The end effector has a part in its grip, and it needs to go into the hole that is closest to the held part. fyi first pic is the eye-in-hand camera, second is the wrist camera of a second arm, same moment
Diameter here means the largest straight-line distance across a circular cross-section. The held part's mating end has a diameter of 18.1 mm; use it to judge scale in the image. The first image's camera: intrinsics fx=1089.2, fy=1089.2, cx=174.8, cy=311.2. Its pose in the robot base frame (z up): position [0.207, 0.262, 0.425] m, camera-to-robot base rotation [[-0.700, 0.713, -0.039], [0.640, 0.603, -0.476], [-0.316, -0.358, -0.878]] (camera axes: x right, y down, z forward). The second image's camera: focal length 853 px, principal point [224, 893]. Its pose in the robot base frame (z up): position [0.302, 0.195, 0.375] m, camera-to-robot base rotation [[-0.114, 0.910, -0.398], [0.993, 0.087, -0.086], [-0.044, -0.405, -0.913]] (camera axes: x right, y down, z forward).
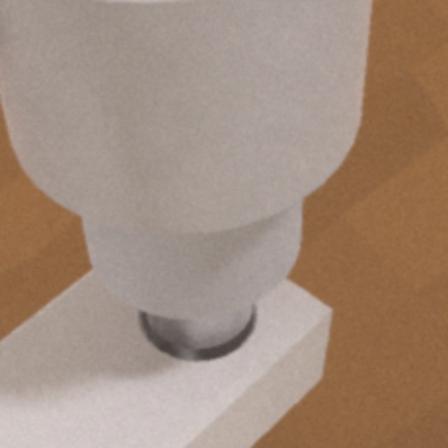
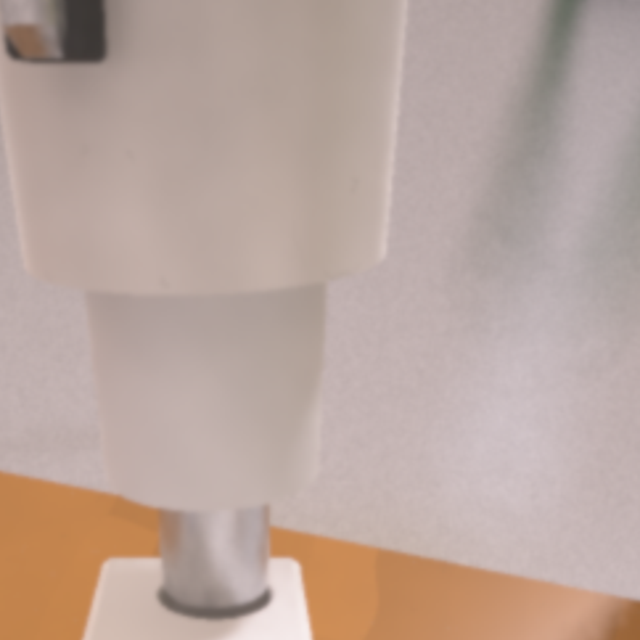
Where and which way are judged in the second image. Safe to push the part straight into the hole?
No. Swing the part's back end 3 degrees away from the viewer, pivoting on its tip. Then slide it straight in.
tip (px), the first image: [199, 307]
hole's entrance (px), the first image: [197, 313]
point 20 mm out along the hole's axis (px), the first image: [197, 233]
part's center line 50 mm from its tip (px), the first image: [181, 77]
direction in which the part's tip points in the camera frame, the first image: [0.06, 0.60, 0.79]
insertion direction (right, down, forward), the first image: [0.01, 0.62, 0.79]
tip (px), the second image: [216, 585]
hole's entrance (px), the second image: [215, 593]
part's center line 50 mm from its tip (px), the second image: [203, 214]
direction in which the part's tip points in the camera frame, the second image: [0.03, 0.70, 0.71]
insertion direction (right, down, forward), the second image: [0.00, 0.73, 0.68]
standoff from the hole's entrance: 1.4 mm
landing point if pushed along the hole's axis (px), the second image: [216, 593]
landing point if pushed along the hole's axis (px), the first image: [199, 312]
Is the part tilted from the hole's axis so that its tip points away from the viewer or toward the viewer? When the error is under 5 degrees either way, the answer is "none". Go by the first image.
none
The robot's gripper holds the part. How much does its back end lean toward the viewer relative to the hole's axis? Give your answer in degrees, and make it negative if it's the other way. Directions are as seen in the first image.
1
